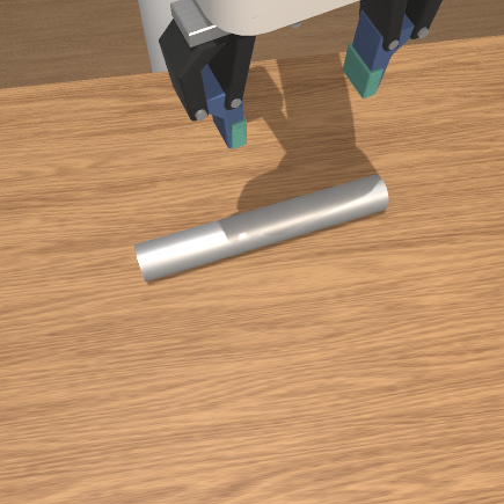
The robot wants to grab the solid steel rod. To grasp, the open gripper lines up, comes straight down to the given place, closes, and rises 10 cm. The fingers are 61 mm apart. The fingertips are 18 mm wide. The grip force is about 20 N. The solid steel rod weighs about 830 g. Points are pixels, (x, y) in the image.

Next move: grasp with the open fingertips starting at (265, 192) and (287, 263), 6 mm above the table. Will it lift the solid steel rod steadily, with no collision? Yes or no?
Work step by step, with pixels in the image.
Way in: clear.
The fingers overlap it by 21 mm from their tips.
Width at the pads: 28 mm
Once gripped, the pads press on it about 5° from head-on.
Weight: about 830 g
Center of mass: (263, 226), 10 mm horizontally from the middle of where it's gripped
The pads can hold that.
Answer: Yes
